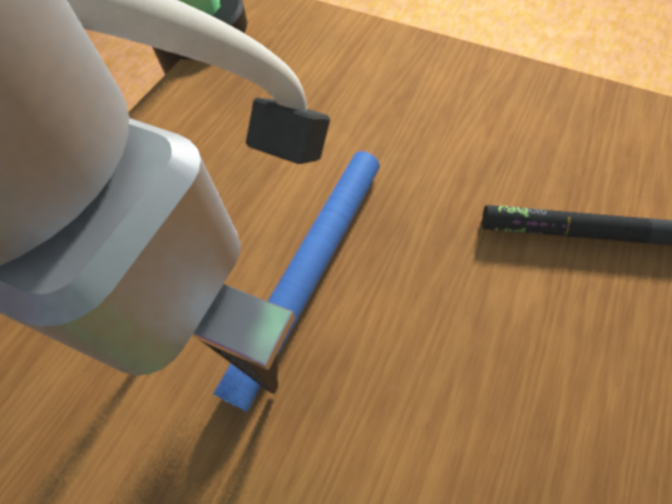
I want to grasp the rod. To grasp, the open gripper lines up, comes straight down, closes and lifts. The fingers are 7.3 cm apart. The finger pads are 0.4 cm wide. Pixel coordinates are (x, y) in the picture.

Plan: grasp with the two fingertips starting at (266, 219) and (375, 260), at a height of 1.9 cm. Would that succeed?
No.
